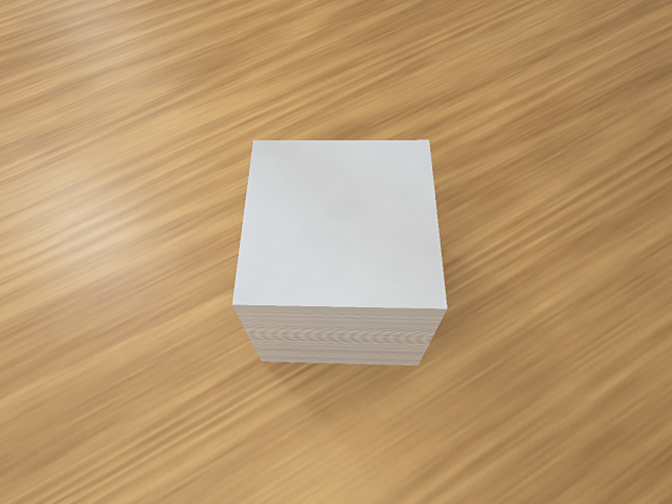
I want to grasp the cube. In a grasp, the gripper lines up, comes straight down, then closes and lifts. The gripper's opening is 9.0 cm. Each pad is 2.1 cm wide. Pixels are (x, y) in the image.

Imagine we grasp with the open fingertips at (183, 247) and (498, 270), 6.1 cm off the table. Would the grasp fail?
Yes
